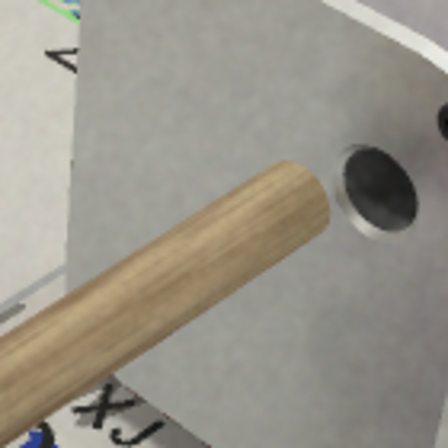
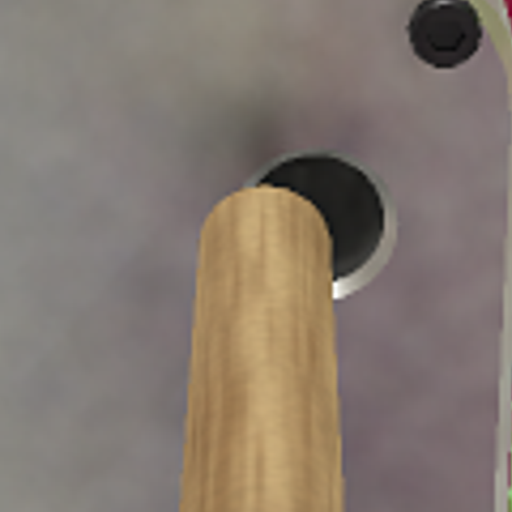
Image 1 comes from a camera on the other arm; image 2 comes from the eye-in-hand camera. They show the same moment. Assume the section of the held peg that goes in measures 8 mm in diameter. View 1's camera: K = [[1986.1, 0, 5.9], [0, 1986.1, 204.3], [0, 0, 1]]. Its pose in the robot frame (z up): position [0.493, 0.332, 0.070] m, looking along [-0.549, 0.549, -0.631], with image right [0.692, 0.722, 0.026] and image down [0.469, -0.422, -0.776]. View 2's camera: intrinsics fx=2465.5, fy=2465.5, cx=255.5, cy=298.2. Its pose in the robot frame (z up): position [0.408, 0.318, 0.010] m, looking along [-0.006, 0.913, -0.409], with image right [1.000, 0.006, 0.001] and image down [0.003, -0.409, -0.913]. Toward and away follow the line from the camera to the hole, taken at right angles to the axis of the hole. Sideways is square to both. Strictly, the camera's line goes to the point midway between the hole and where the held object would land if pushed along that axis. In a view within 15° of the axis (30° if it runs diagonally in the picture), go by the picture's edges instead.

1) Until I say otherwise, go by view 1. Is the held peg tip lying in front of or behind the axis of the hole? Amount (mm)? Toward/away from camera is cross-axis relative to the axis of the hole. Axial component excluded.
0.3 mm behind
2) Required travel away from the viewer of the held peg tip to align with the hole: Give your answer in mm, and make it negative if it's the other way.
-0.3
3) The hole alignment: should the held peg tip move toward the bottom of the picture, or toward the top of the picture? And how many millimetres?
3.7 mm down
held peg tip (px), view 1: [297, 198]
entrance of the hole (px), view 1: [374, 194]
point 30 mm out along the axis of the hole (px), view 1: [165, 335]
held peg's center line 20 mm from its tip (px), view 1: [154, 292]
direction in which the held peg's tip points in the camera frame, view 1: [0.72, -0.42, 0.55]
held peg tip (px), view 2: [264, 247]
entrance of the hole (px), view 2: [314, 225]
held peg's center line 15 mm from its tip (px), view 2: [263, 352]
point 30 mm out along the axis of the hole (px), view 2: [323, 440]
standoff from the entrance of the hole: 8.2 mm
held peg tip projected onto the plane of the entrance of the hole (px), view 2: [265, 197]
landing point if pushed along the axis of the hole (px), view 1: [351, 163]
